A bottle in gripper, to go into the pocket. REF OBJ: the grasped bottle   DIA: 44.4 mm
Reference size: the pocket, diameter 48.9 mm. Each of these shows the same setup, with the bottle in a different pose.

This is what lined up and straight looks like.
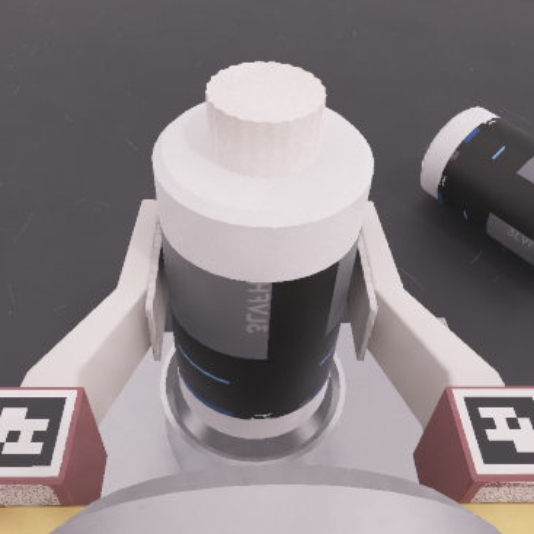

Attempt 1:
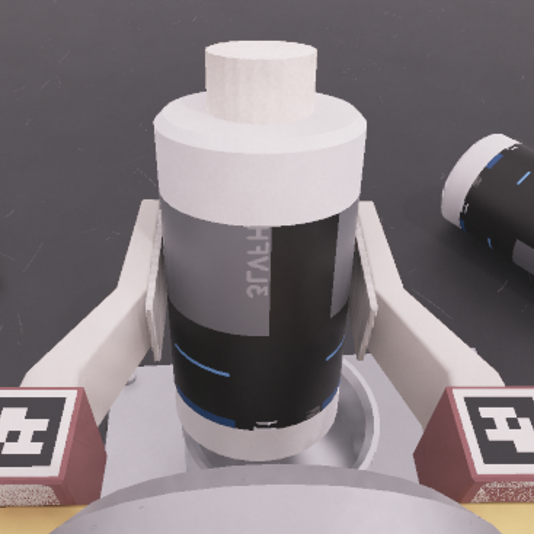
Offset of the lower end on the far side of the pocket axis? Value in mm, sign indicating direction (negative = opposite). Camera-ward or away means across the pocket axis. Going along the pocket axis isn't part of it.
-1

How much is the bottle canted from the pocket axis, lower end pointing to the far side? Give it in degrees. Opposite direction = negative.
-12

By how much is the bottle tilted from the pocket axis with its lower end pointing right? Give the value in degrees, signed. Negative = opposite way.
2

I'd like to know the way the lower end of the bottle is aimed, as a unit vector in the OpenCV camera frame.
[-0.01, 0.87, 0.49]

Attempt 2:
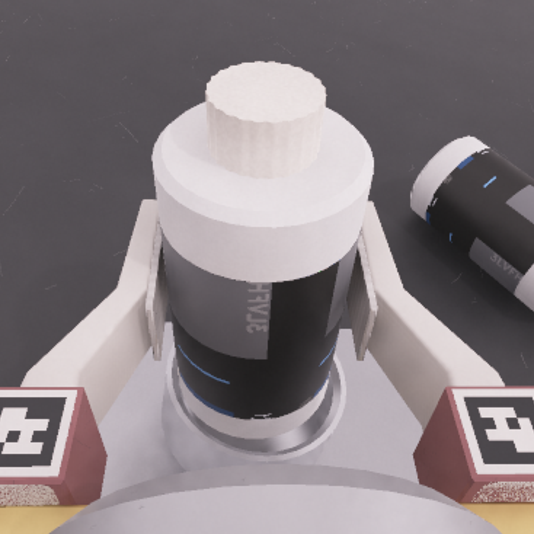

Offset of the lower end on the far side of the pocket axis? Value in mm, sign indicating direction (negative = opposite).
-3

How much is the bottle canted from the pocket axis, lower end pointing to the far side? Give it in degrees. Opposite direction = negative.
3

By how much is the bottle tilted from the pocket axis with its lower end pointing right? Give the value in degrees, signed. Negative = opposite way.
8

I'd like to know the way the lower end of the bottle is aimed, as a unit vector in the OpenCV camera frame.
[-0.02, 0.70, 0.71]

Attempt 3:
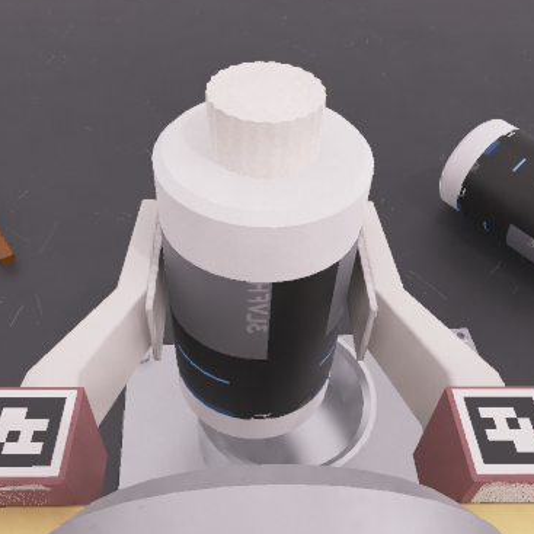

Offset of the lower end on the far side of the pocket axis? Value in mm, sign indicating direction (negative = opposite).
0

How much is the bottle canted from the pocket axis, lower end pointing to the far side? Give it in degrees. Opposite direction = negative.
0

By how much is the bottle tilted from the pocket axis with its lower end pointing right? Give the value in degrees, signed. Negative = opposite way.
0

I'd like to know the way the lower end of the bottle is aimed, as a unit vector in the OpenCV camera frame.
[-0.02, 0.70, 0.71]

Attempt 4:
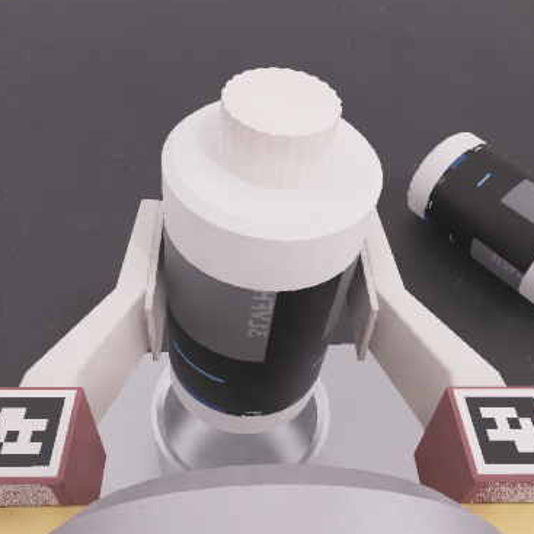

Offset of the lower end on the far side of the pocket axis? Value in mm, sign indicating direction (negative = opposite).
5

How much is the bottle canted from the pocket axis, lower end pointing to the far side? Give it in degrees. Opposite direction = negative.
1

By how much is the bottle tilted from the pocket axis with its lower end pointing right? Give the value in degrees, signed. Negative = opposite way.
-2

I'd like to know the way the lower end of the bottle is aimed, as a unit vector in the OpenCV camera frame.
[-0.09, 0.66, 0.74]

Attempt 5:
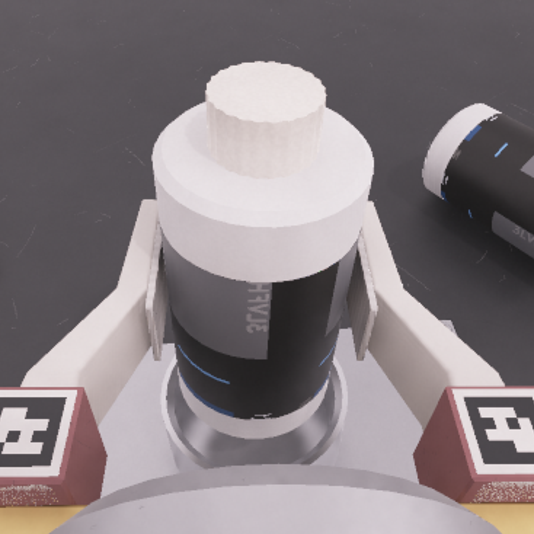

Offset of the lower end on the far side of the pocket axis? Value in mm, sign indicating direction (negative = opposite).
3

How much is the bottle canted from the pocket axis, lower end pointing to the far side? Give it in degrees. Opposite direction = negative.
0

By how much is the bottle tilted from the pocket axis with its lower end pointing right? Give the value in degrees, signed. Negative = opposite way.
-2

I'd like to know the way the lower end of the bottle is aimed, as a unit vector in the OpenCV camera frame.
[-0.02, 0.70, 0.71]

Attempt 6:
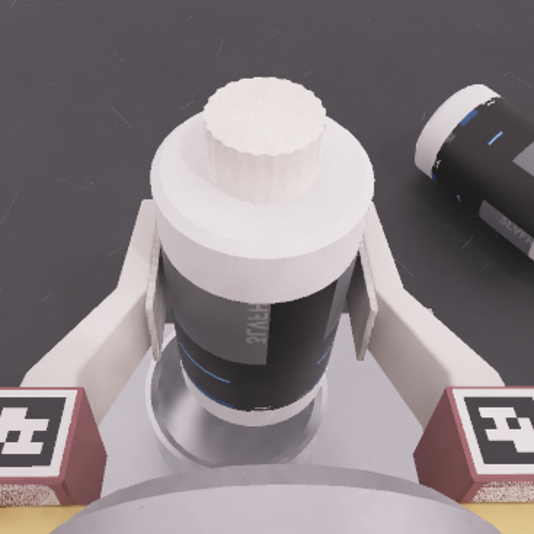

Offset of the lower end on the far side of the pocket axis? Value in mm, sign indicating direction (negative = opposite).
6

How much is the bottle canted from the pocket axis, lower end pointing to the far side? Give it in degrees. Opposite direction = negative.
0

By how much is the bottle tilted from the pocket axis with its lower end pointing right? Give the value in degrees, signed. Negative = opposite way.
0

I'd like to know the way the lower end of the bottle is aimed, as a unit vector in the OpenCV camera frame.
[-0.02, 0.61, 0.79]

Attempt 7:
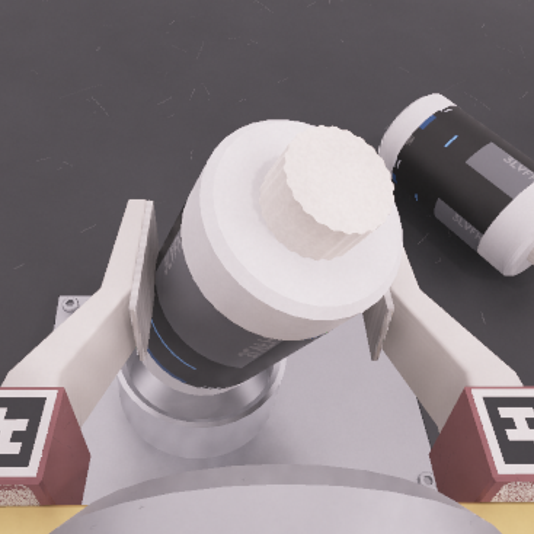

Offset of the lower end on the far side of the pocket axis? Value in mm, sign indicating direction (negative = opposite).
3

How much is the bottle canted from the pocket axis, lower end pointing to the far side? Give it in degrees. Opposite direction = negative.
15

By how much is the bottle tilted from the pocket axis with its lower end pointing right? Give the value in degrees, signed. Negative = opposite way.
-15

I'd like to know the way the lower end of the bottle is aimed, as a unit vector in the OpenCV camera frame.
[-0.35, 0.38, 0.86]
